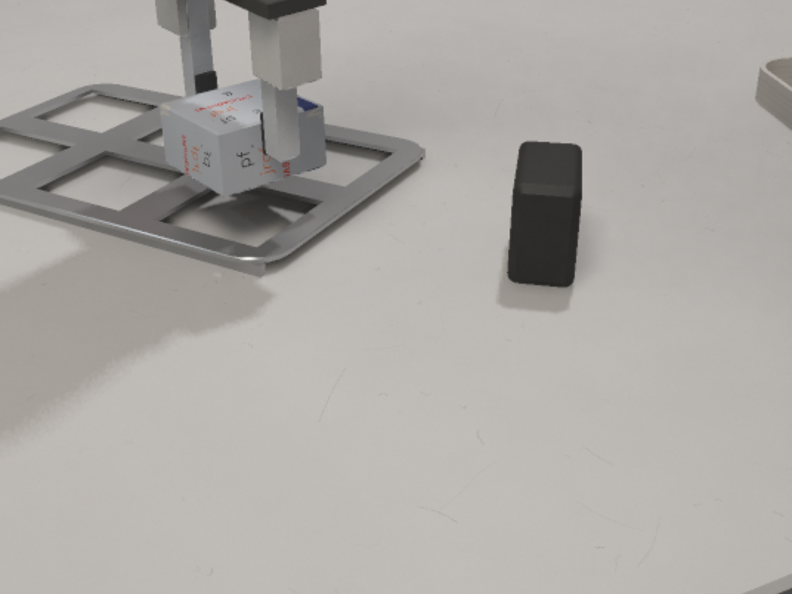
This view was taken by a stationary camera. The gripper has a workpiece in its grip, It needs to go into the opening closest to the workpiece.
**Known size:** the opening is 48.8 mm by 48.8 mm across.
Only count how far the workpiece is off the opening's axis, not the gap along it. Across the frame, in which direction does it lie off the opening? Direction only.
right
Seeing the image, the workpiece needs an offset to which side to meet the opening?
The left
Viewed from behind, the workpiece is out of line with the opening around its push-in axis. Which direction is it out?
Clockwise
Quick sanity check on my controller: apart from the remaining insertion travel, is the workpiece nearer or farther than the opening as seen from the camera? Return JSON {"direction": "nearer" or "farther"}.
{"direction": "farther"}
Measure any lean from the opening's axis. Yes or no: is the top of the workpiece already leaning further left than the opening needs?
yes
